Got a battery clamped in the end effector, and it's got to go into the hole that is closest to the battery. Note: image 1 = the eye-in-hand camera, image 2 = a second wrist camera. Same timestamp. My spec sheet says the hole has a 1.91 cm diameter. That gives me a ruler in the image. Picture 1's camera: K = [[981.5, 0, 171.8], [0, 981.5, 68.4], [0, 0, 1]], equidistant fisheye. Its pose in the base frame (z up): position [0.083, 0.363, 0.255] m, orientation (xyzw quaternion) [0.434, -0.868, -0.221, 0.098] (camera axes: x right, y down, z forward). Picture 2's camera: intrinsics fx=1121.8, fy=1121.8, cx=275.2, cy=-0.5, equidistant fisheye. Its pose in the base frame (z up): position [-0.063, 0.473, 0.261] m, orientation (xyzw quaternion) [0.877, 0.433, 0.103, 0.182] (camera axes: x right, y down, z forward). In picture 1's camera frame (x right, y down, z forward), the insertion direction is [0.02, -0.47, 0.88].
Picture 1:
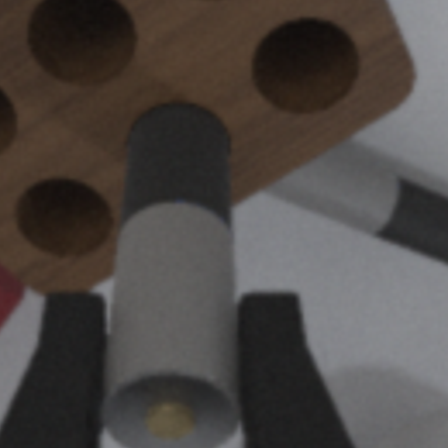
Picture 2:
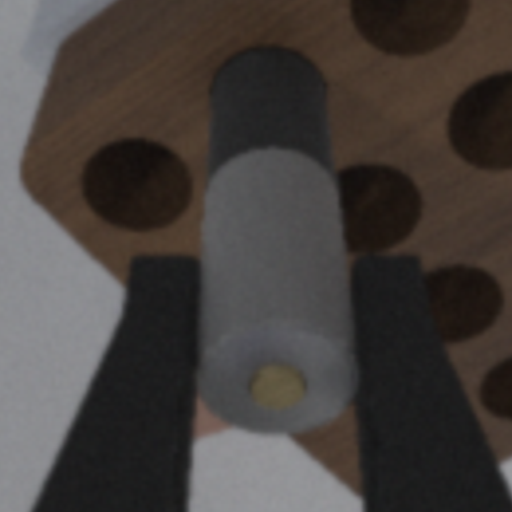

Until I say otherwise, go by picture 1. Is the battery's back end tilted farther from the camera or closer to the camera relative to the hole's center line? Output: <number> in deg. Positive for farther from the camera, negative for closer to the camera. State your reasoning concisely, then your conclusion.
If it were straight, the battery would be seen about 33° from end-on
It's seen about 33° from end-on
Its back end leans 33 - 33 = 0°
Answer: 0

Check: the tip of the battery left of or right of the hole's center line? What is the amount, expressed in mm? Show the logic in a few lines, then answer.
Tip at (178, 147), hole at (178, 147)
Gap along the axis ≈ 0.2 mm
Pushed straight in, it lands at (178, 146)
Its miss has a component of 0.1 px left
Scale that way ≈ 5.5 px/mm
Offset = 0.1 / 5.5 = 0.0 mm
Answer: 0.0 mm
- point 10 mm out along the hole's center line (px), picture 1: (177, 178)
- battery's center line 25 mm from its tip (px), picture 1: (176, 231)
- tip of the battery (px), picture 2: (268, 99)
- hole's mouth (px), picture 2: (268, 98)
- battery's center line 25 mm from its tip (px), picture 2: (271, 185)
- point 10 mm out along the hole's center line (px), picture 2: (269, 130)
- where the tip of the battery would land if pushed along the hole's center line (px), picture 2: (268, 98)
